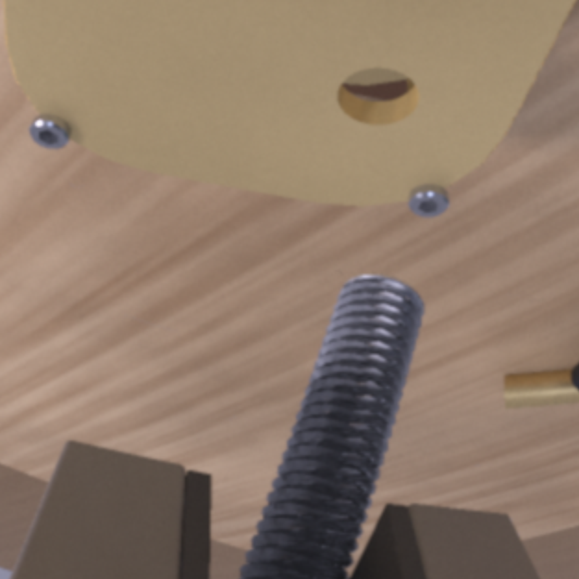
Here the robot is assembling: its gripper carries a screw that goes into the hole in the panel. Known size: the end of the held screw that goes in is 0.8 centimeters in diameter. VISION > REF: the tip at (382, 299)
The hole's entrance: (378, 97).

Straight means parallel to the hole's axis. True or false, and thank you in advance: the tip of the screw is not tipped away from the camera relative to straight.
False

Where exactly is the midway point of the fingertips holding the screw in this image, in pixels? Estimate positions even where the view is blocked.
(265, 569)

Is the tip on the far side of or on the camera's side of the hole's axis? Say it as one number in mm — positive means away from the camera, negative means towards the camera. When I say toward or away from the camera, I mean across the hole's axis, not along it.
-3

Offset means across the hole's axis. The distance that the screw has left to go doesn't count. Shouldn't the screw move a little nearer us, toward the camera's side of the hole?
No

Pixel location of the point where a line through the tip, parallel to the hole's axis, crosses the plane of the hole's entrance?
(386, 80)

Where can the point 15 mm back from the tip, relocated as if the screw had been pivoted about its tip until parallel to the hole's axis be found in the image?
(376, 454)

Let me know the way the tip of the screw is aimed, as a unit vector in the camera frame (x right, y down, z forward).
[0.34, -0.63, 0.70]

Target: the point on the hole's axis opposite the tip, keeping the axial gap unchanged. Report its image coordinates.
(372, 314)
